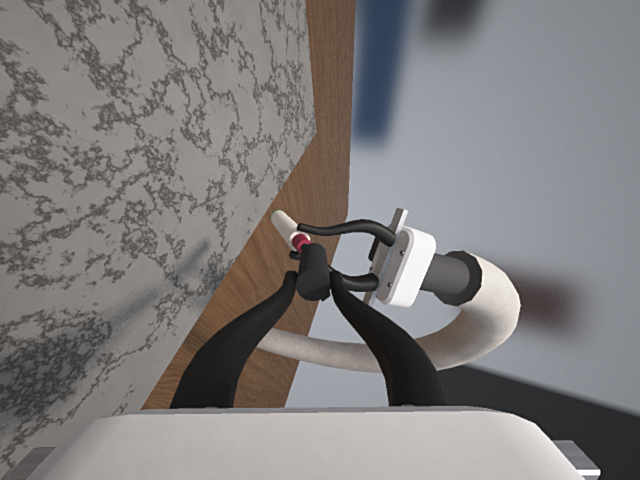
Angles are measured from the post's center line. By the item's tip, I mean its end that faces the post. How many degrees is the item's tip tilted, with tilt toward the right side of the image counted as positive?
19°

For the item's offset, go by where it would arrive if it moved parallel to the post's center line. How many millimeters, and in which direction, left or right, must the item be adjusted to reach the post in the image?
1.6 mm, right

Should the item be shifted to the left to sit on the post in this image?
No

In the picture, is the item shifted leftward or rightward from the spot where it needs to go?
It's shifted leftward.

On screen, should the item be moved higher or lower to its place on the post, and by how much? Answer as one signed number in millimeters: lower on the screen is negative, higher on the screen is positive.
-3.8 mm

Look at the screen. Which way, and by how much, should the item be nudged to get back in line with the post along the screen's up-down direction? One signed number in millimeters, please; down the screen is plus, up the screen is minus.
+3.8 mm
